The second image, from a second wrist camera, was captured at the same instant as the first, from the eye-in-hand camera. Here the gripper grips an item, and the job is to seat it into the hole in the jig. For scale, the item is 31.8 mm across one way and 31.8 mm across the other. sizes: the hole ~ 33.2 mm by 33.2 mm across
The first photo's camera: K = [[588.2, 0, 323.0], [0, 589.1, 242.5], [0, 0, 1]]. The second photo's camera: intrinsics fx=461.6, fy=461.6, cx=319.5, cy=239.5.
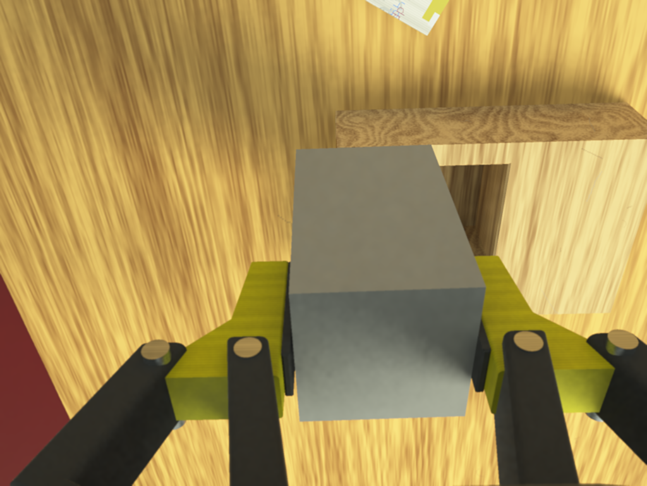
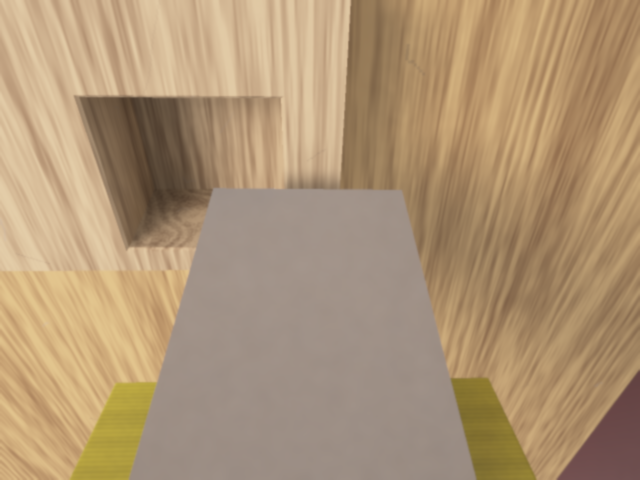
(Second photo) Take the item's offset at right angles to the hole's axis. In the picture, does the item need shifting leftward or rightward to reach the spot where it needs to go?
It needs shifting leftward.
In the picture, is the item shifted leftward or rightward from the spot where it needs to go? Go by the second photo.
It's shifted rightward.
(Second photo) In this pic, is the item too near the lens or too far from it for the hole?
Too far
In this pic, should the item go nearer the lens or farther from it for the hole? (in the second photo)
Nearer
